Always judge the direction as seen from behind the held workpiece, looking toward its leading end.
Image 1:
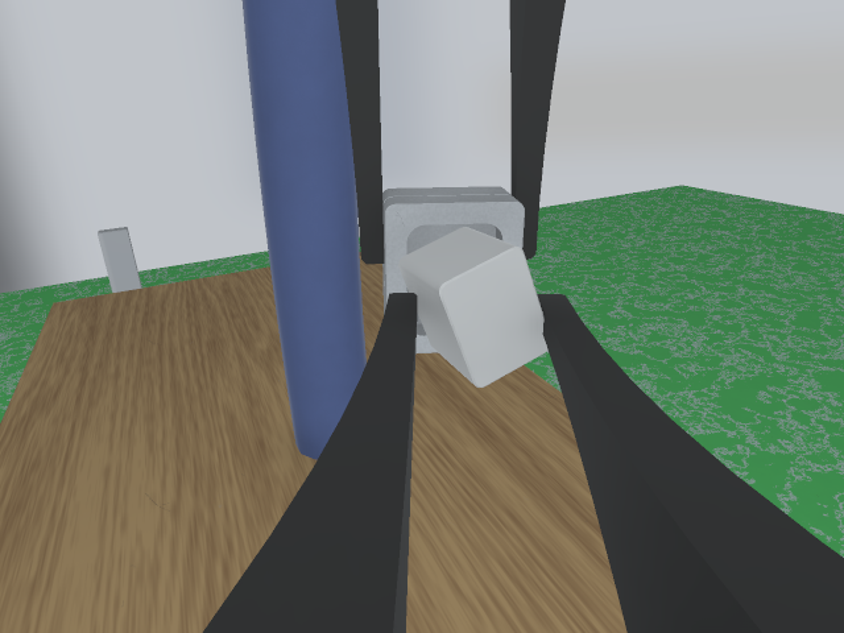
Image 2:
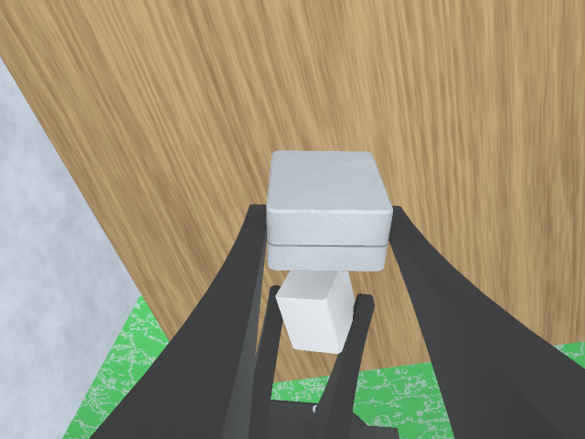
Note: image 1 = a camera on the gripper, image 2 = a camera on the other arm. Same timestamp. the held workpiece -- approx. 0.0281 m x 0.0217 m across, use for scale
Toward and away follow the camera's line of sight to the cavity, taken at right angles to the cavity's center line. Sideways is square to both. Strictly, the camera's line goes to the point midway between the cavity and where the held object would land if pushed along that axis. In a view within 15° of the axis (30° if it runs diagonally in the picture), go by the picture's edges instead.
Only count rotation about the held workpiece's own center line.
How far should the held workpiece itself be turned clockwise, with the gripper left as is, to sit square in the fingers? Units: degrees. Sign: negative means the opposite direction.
22
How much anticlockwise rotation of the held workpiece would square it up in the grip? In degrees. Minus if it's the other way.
-22
